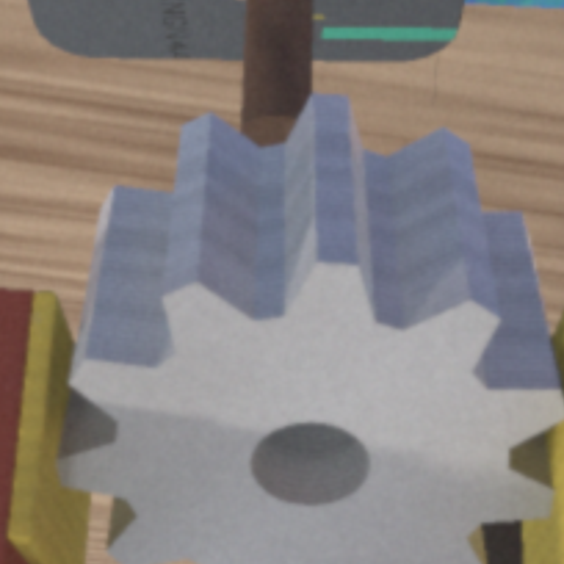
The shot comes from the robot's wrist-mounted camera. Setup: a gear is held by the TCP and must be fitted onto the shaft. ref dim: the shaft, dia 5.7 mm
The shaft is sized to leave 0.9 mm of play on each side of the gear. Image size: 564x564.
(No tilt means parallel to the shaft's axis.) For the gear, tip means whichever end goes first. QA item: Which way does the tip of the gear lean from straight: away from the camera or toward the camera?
The tip leans 26.5° away from the camera.

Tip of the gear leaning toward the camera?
No

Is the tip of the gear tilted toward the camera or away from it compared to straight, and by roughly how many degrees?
Away from the camera, 26.5°

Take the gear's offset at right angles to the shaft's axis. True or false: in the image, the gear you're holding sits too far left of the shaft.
False

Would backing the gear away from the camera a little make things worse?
No

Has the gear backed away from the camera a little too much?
No
